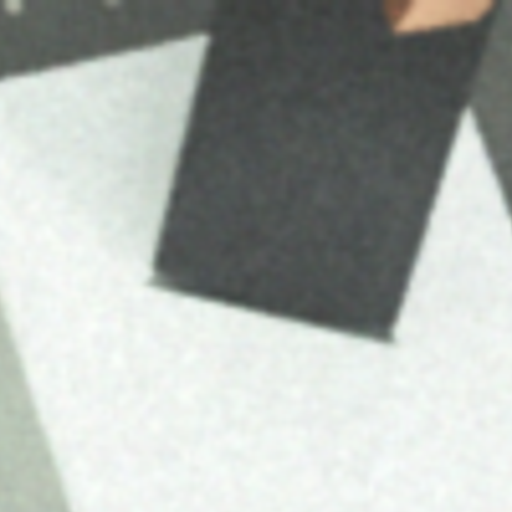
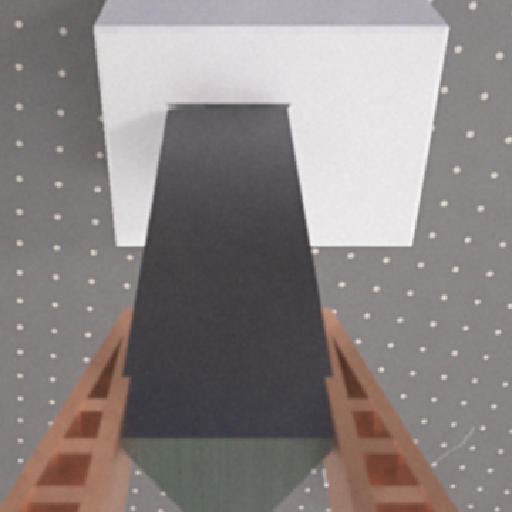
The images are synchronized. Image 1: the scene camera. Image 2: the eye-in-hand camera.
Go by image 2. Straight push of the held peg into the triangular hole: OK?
Yes. It's lined up and straight, so slide it straight in.
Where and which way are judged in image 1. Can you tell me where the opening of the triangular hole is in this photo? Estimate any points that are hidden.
[285, 252]
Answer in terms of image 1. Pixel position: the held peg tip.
[288, 239]
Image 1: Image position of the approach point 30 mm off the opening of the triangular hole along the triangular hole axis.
[331, 89]
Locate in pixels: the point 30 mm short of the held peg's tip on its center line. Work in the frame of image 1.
[334, 75]
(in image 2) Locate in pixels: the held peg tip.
[227, 140]
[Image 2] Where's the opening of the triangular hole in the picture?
[228, 136]
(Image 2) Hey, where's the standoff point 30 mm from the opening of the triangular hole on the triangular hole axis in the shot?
[228, 211]
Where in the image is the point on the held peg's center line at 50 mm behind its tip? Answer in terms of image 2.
[227, 288]
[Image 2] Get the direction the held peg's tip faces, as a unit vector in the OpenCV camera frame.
[0.00, -0.57, 0.82]
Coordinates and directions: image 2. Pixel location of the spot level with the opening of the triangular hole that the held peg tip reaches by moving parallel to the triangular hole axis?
[227, 136]
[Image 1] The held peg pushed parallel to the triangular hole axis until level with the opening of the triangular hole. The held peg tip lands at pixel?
[285, 250]
